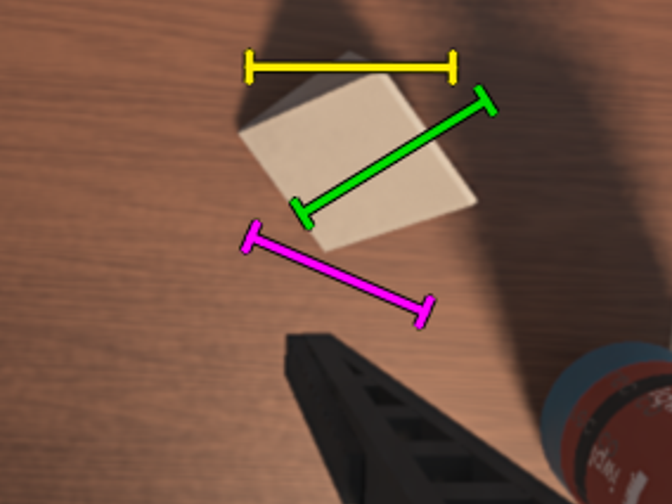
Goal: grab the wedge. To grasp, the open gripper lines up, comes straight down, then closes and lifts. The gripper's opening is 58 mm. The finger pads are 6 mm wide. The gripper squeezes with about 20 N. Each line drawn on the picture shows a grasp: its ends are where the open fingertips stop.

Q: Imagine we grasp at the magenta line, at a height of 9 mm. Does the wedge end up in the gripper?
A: No
